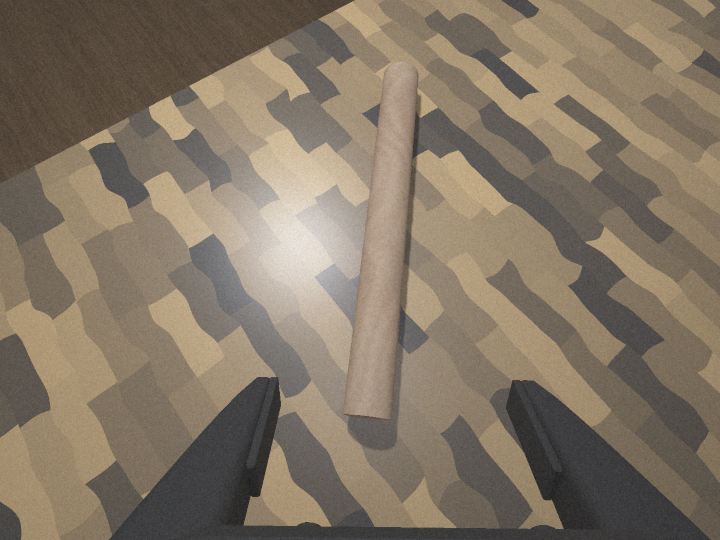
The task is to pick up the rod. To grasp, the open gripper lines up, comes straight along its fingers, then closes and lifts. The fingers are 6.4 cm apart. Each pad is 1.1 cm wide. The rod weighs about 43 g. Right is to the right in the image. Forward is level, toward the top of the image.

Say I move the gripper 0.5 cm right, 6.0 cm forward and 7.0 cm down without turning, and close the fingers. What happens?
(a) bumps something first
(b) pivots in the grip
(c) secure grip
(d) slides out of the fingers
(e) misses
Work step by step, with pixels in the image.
Open fingertips: (323, 280) and (452, 281)
Their height above the table: 1.0 cm
Way in: clear.
The fingers overlap it by 2.4 cm from their tips.
Width at the pads: 2.1 cm
Once gripped, the pads press on it about 5° from head-on.
Weight: about 43 g
Center of mass: (387, 217)
The pads can hold that.
Answer: c
